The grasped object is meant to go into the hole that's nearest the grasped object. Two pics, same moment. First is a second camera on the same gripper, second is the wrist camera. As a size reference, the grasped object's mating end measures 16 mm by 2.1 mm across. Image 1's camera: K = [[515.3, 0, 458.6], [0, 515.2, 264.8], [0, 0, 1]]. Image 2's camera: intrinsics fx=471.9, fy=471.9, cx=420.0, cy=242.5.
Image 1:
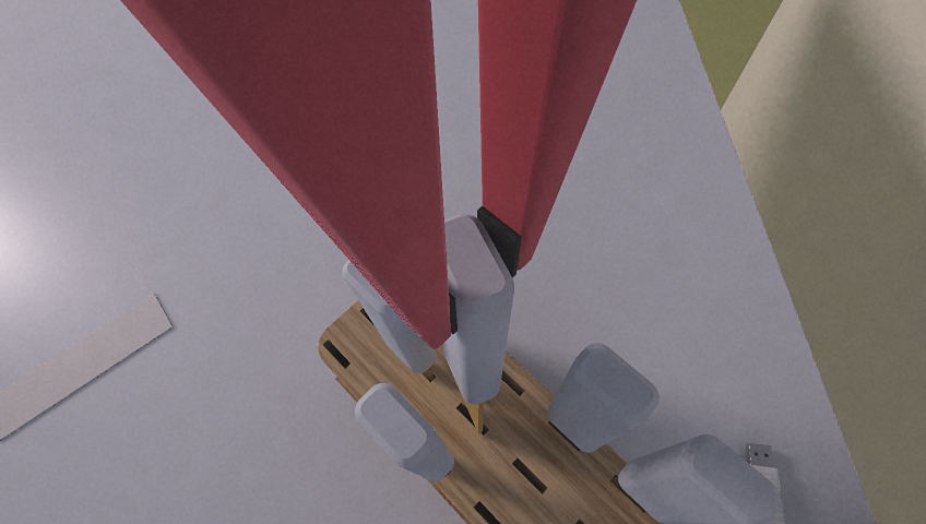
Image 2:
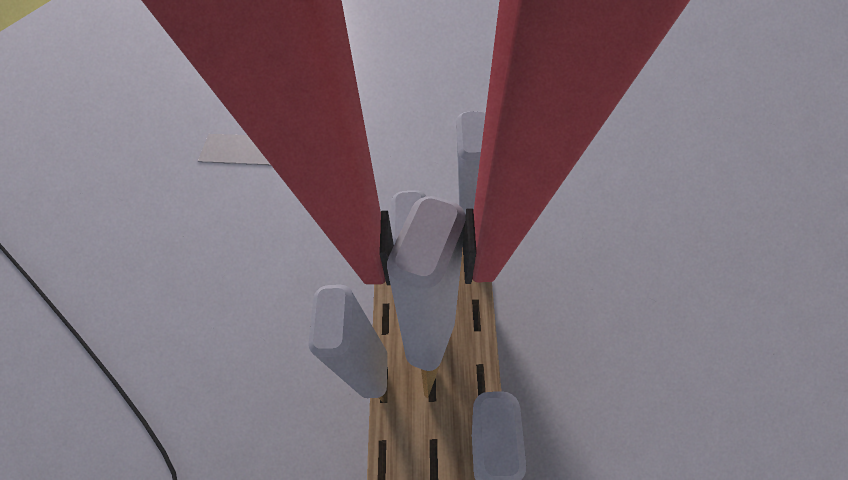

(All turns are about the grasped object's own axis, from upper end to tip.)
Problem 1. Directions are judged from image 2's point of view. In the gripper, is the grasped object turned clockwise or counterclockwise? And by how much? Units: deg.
Clockwise, 22 deg
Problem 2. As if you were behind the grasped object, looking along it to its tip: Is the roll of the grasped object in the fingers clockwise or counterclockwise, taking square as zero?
Clockwise
